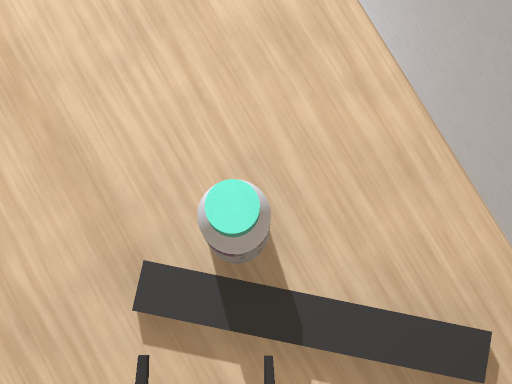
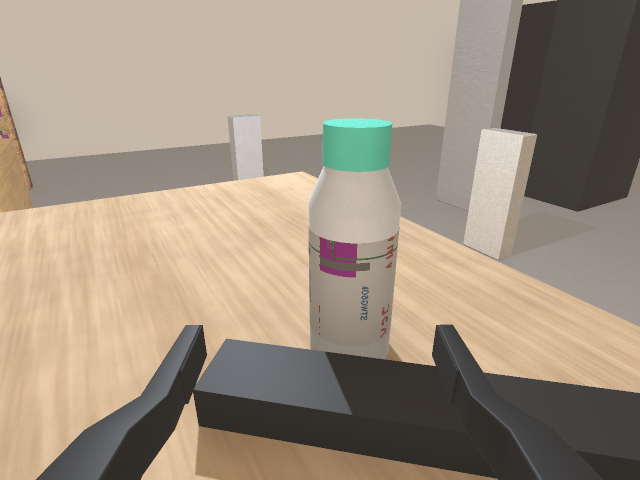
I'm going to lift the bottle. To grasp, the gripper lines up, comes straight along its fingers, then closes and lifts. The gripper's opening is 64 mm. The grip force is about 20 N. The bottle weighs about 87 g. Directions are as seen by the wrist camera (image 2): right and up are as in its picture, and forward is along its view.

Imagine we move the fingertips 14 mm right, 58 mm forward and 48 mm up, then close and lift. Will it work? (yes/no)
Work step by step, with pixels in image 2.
Open fingertips: (276, 193) and (426, 193)
Their height above the table: 82 mm
Way in: clear.
The fingers overlap it by 17 mm from their tips.
Width at the pads: 38 mm
Once gripped, the pads press on it about 10° from head-on.
Weight: about 87 g
Center of mass: (352, 259)
The pads can hold that.
Answer: yes

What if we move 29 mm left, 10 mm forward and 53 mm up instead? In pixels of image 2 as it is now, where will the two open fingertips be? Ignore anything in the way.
(119, 157) and (329, 157)

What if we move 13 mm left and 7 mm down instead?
(159, 366) and (388, 366)
